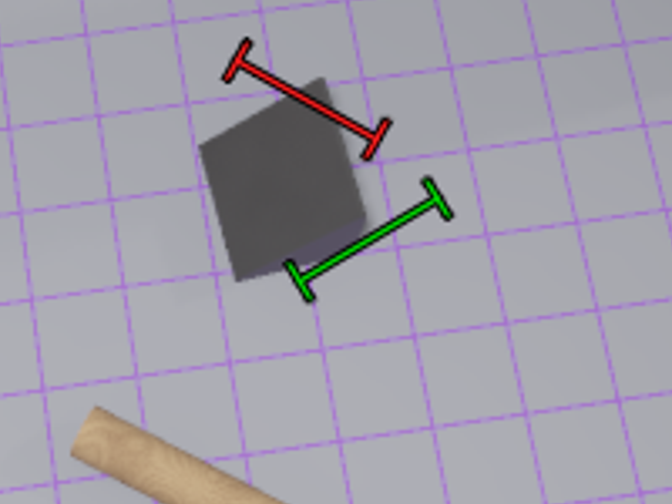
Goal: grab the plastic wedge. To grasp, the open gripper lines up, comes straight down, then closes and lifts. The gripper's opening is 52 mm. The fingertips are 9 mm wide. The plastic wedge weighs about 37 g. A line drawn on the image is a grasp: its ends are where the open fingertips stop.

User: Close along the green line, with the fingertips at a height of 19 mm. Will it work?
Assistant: No
